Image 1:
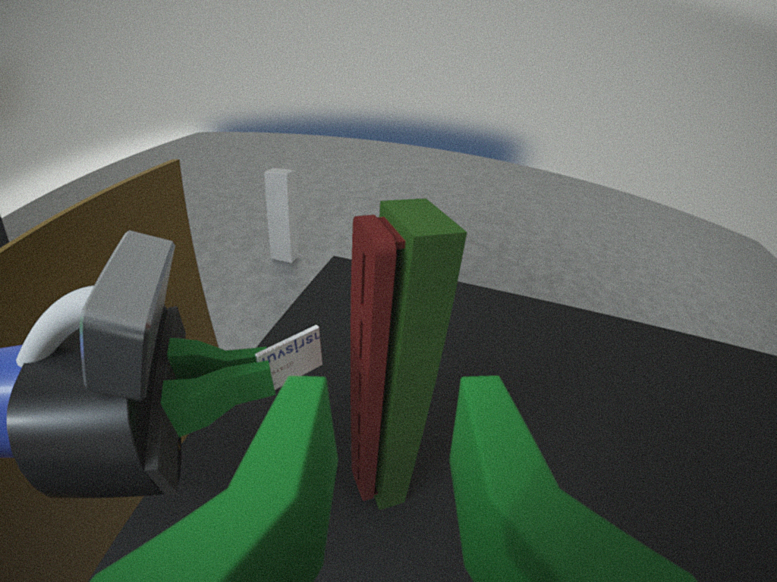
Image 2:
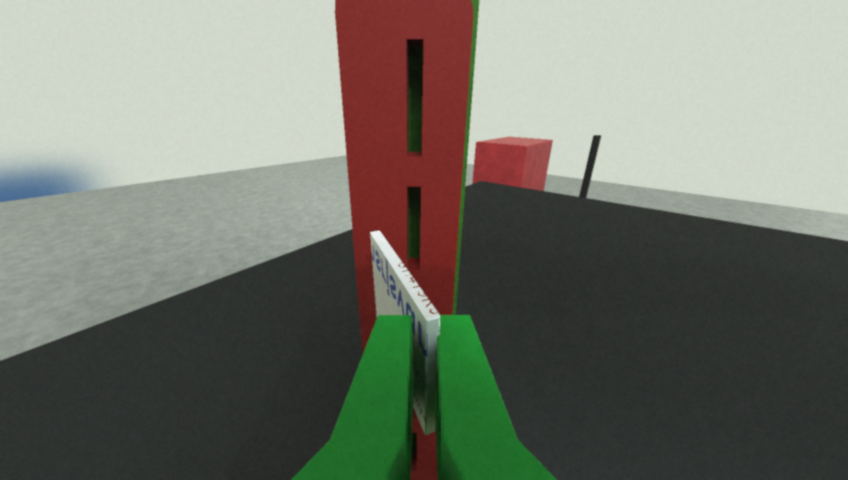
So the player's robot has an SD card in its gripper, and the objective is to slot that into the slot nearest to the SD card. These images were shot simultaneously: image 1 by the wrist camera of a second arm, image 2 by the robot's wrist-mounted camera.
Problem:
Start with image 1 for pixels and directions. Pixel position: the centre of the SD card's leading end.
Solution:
(319, 345)

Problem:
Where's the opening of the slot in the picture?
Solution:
(361, 342)

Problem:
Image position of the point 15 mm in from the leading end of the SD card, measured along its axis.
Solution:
(293, 358)

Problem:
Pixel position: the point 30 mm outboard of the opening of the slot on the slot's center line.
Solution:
(297, 353)

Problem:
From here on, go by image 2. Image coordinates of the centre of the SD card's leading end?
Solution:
(377, 277)

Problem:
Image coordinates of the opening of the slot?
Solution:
(413, 230)

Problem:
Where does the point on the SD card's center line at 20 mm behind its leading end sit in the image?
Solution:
(405, 331)

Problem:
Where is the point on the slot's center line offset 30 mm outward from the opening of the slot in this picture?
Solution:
(409, 288)

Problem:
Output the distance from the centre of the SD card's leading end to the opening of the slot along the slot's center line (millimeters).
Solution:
18

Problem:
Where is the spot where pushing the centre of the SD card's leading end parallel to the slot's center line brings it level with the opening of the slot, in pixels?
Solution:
(386, 245)

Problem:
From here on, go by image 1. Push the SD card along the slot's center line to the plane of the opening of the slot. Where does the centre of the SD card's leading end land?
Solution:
(356, 338)

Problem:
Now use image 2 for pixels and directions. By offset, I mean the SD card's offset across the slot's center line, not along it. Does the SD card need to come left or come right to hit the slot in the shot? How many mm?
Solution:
Right, 7 mm

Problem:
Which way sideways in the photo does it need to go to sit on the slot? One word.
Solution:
right

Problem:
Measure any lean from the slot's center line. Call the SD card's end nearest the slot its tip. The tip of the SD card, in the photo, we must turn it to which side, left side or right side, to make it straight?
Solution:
right

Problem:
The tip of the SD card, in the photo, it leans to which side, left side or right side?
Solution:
left

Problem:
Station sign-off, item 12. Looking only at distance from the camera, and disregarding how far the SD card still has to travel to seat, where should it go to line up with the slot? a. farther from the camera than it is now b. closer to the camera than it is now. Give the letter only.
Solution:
b

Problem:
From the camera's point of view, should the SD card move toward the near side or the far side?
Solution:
Toward the near side.

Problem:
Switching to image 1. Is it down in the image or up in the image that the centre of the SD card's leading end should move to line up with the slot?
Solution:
down
